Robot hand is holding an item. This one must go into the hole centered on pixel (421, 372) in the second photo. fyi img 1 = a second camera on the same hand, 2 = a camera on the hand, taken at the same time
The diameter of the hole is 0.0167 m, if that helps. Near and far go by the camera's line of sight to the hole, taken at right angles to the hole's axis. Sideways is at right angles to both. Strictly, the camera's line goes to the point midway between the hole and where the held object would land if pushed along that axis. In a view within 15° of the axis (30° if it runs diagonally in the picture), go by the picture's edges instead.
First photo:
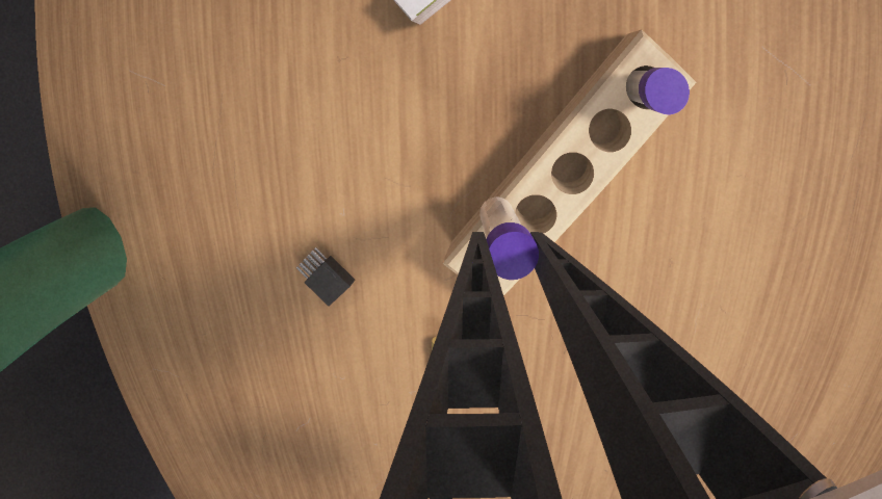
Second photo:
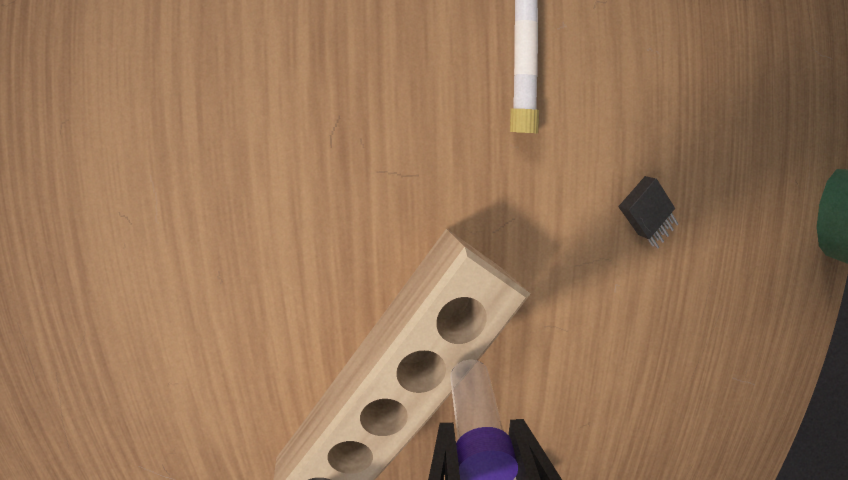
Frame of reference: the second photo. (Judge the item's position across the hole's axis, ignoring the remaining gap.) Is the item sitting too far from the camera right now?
Yes
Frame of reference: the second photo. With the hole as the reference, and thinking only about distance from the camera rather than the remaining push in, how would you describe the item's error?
Further from the camera than the target
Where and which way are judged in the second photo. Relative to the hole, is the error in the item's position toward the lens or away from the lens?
Away from the lens
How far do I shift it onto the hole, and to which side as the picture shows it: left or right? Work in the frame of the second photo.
14.3 mm to the left
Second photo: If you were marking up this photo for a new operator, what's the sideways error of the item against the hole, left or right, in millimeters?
Right, 14.3 mm
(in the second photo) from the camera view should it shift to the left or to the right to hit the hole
to the left
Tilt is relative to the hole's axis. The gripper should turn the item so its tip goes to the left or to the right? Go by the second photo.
So the tip goes to the left.
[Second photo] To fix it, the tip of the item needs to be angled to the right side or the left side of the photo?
It needs to be angled to the left side.
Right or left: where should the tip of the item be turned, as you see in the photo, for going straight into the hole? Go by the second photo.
left
